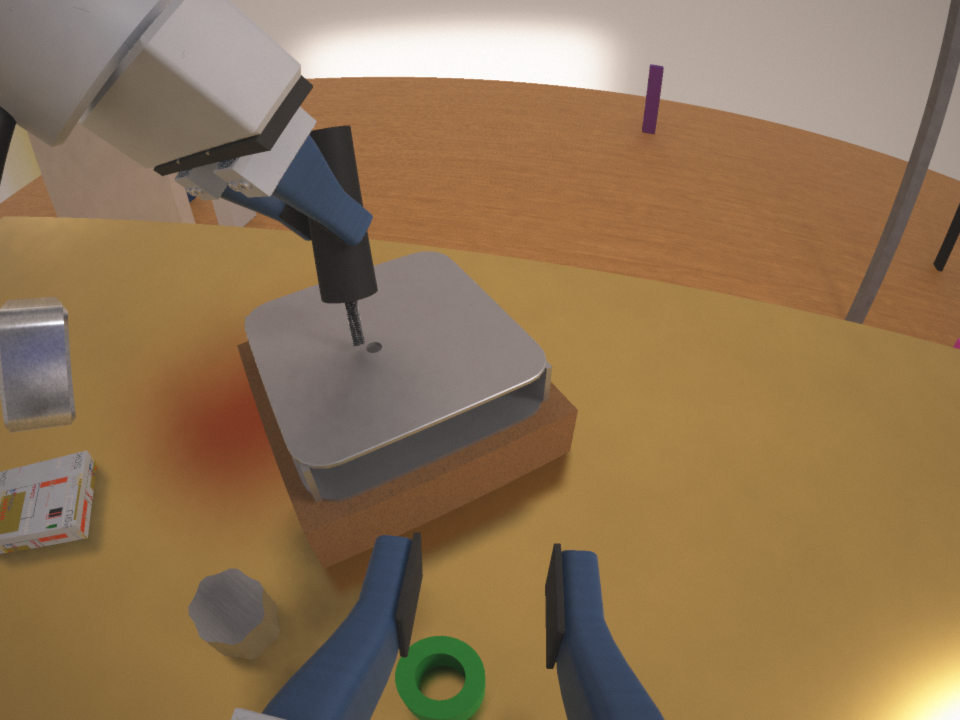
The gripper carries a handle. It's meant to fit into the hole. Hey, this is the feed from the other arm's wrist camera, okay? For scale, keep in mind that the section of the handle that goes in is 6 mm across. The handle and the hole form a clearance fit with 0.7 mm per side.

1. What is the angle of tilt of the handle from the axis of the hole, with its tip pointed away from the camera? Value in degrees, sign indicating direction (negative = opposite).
-20

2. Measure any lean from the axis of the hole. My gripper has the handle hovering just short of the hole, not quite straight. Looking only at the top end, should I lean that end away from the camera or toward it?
Toward the camera.
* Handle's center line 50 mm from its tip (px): x=339, y=235
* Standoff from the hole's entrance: 0.0032 m
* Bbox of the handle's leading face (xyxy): [352, 341, 365, 346]
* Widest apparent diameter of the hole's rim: 16 px
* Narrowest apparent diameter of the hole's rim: 11 px
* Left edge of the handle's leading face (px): x=352, y=345
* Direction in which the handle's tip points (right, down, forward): [0.10, 0.91, 0.39]
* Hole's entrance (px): x=374, y=347
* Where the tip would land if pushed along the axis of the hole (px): x=359, y=349
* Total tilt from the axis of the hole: 20 deg
